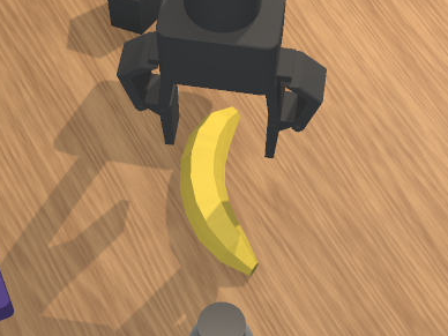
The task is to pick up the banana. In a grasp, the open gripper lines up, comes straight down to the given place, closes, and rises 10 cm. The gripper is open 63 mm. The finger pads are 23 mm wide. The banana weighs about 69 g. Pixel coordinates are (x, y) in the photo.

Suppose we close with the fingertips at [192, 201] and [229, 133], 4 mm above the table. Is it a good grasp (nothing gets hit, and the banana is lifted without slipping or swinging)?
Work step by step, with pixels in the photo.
Way in: a finger hits the banana at [192, 186].
Answer: No.
